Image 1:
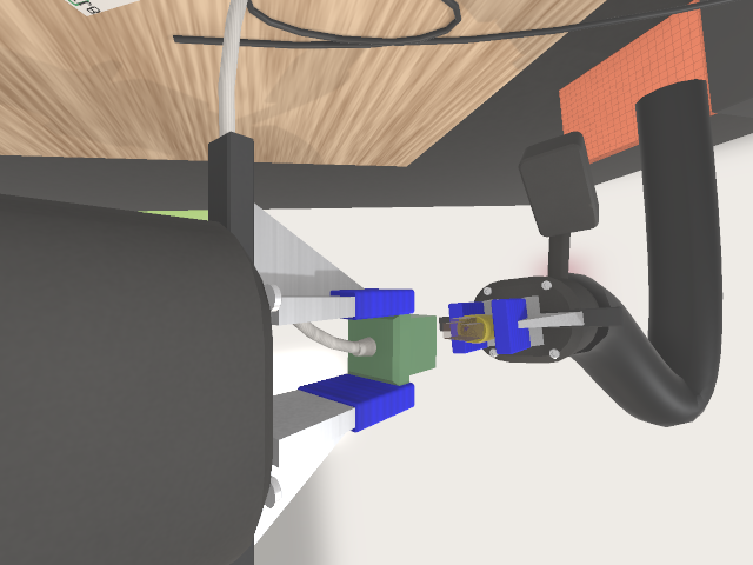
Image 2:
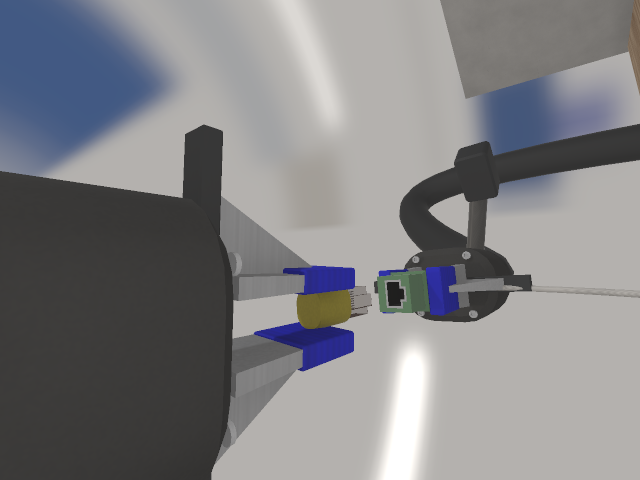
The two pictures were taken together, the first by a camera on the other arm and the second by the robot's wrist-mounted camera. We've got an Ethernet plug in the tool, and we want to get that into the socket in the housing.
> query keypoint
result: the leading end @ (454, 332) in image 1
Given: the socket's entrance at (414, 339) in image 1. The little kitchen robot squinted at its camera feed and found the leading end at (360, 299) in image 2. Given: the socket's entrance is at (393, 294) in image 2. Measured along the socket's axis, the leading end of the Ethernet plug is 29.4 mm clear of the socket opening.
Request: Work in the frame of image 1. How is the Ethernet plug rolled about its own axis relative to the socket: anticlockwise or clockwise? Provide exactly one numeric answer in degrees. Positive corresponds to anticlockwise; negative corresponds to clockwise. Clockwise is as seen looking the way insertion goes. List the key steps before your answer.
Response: Across its leading end, its midline runs from (454, 342) to (455, 321)
Matched to the socket, that would run from (454, 342) to (455, 321)
So it's rolled about 0°
Answer: 0
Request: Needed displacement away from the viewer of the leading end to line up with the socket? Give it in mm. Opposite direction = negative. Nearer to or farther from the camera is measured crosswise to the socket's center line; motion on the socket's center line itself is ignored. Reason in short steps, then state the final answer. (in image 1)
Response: Image 1: leading end at (454, 332), socket at (414, 339)
Image 2: leading end at (360, 299), socket at (393, 294)
Let g be the gap along the axis, d the offset away from image 1's camera, and s the offset downward in image 1
s ≈ 0.0 mm
In image 1 it looks 17.2 mm out along the axis: 0.58 g - 0.81 d = 17.2
In image 2 it looks 14.1 mm out along the axis: 0.48 g + 0.33 d + 0.81 s = 14.1
Solving: g = 29.5 mm, d = -0.1 mm
Answer: 0.1
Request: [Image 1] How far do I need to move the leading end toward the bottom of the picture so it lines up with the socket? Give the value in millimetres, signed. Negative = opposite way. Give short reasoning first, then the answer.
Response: Leading end at (454, 332), socket at (414, 339)
Gap along the axis ≈ 29.4 mm
Pushed straight in, it lands at (414, 339)
Its miss has a component of 0.1 px toward the bottom of the picture
Scale that way ≈ 2.85 px/mm
Offset = 0.1 / 2.85 = 0.0 mm
Answer: 0.0
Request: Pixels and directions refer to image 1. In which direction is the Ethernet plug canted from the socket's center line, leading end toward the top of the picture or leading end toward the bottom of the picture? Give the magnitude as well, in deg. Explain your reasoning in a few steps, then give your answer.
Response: Leading end at (454, 332)
30 mm back along its center line: (485, 326)
If it were straight, that would be at (485, 326)
The difference has a component of 0.1 px toward the top of the picture
At about 2.12 px/mm, that's 0.1 / 2.12 = 0.0 mm
Its back end leans asin(0.0 / 30) = 0° that way
Answer: 0 degrees
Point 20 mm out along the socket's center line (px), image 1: (443, 334)
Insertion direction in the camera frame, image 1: [-0.65, -0.02, -0.76]
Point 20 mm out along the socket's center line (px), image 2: (372, 297)
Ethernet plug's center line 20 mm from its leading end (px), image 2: (331, 304)
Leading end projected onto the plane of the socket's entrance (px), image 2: (393, 293)
